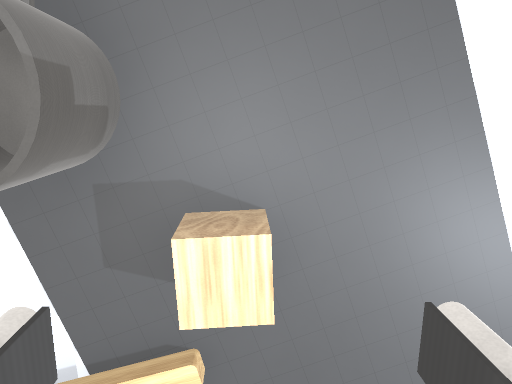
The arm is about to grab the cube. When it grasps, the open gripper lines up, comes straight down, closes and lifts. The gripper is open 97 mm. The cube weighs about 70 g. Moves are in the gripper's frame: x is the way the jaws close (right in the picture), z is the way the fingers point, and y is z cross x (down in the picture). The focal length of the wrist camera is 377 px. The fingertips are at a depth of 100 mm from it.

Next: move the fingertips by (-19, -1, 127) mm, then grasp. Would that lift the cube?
Yes.

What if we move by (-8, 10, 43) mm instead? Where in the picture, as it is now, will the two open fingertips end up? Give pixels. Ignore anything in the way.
(89, 298) and (345, 295)

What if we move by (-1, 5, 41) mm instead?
(107, 288) and (366, 285)

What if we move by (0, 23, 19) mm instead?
(90, 370) and (386, 365)

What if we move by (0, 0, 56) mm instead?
(121, 259) and (357, 258)

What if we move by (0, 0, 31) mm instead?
(98, 287) and (378, 284)

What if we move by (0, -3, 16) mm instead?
(79, 300) and (397, 297)
